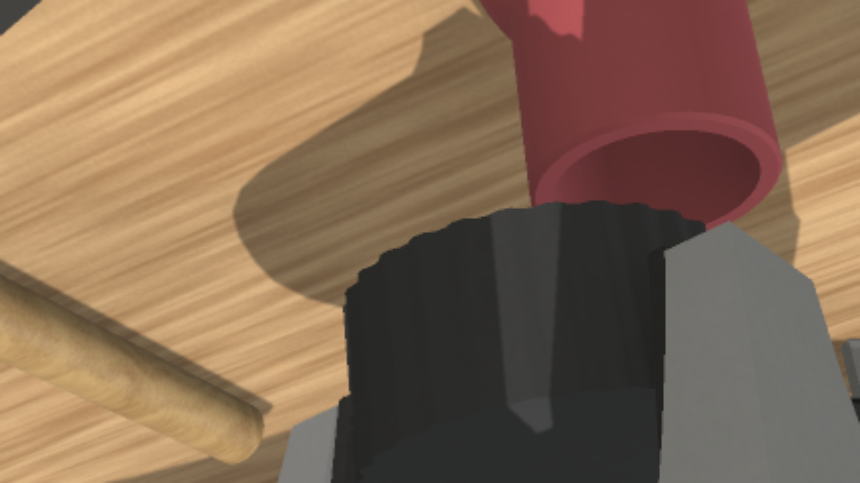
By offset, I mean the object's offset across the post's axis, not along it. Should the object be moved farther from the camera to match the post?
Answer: Yes
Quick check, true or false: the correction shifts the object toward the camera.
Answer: False
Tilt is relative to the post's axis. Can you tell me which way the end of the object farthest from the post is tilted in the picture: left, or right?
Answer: Right
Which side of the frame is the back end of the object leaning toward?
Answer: Right
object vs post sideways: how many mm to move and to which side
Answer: 11.4 mm, right
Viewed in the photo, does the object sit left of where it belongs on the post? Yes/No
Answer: Yes
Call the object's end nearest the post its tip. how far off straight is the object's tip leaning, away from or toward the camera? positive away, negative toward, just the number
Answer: -4°
